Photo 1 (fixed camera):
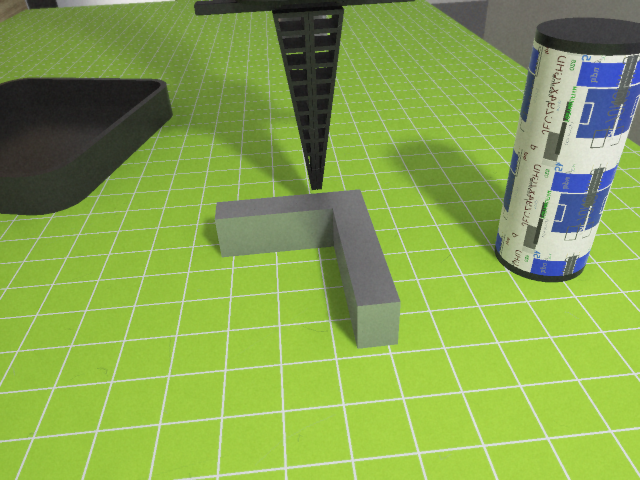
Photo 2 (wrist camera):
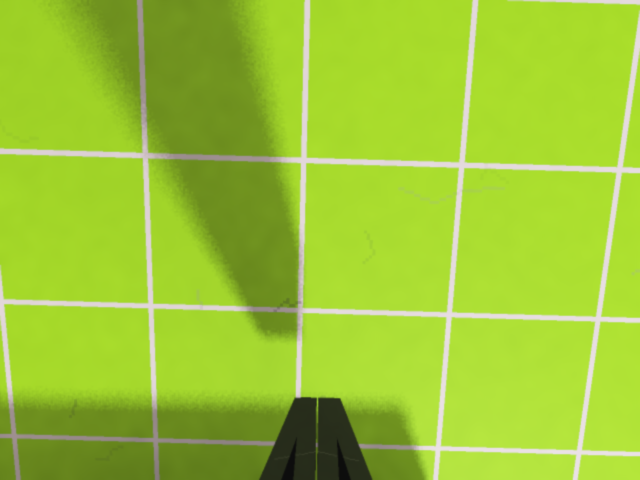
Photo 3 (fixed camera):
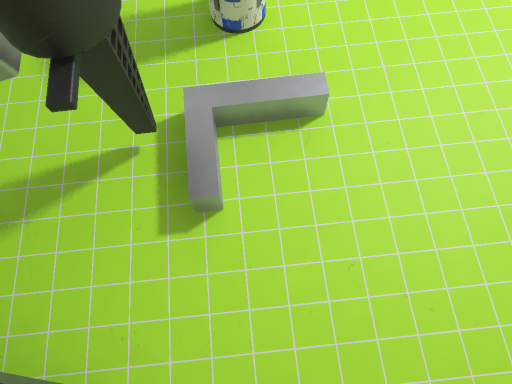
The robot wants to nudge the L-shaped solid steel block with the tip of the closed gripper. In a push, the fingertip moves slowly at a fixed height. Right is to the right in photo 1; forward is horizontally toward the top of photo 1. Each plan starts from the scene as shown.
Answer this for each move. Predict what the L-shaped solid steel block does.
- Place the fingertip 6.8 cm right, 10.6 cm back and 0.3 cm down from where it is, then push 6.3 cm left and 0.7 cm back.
It slides, and turns clockwise by about 30° (seen from above).
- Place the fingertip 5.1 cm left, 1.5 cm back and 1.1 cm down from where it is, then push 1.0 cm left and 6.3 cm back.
It slides, and turns counterclockwise by about 30° (seen from above).
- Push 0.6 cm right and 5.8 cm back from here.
It slides along with almost no turn.
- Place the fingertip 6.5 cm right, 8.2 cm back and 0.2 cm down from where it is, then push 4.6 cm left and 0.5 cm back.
It slides, and turns clockwise by about 5° (seen from above).
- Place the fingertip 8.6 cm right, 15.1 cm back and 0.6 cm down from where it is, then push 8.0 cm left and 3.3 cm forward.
It slides, and turns clockwise by about 30° (seen from above).
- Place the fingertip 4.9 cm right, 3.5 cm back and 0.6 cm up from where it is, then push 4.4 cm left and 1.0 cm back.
It slides, and turns counterclockwise by about 20° (seen from above).
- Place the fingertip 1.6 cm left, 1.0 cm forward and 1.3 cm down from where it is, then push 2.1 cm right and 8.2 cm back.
It slides along with almost no turn.
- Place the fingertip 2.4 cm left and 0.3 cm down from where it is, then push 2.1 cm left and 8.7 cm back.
It slides, and turns counterclockwise by about 40° (seen from above).
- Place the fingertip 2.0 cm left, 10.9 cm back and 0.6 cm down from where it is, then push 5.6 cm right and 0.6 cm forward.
It slides, and turns counterclockwise by about 20° (seen from above).
